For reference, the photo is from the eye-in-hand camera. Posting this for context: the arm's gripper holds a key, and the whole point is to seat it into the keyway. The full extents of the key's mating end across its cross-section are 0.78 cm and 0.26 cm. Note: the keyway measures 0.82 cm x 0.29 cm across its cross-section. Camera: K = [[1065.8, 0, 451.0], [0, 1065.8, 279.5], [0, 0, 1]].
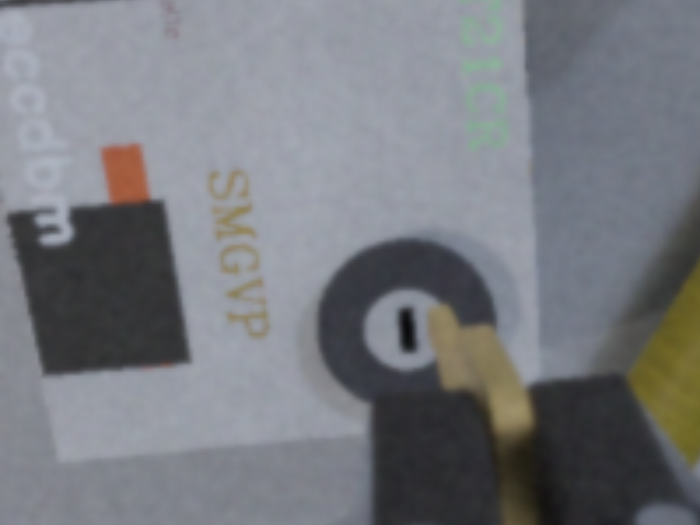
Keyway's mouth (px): [407, 330]
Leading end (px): [436, 324]
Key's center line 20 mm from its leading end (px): [466, 387]
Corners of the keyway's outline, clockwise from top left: [396, 307], [414, 305], [418, 352], [400, 353]
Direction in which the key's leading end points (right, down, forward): [-0.19, -0.33, 0.92]
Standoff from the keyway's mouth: 26.5 mm
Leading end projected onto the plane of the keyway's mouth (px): [426, 261]
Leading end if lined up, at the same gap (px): [413, 402]
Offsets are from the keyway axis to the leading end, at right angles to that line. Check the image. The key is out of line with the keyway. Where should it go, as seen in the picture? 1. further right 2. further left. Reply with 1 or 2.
2
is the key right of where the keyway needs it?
yes
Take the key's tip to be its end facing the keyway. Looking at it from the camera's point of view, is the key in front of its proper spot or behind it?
front
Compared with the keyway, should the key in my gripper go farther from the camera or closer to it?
It should go farther from the camera.
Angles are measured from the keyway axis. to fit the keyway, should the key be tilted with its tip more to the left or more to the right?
right
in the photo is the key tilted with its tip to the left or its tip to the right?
left
